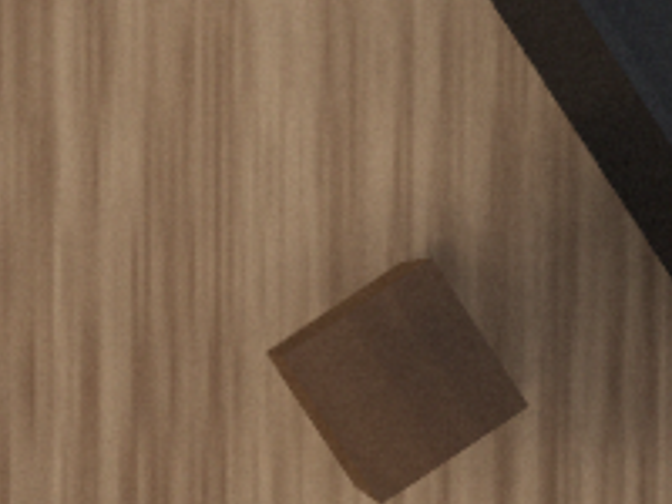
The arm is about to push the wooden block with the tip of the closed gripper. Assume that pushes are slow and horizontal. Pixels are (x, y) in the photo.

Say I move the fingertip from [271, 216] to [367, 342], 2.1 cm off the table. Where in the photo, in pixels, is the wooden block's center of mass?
[391, 378]

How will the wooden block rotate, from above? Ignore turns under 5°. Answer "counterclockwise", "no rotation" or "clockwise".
no rotation
